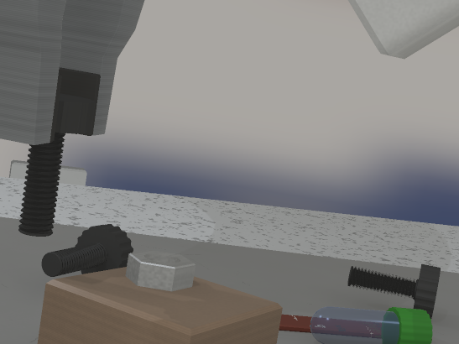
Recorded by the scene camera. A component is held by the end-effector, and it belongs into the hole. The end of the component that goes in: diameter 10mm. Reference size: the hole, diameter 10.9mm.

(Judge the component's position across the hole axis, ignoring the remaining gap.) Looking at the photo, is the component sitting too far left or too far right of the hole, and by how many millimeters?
Too far left, 37.4 mm

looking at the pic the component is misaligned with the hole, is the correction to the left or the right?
to the right
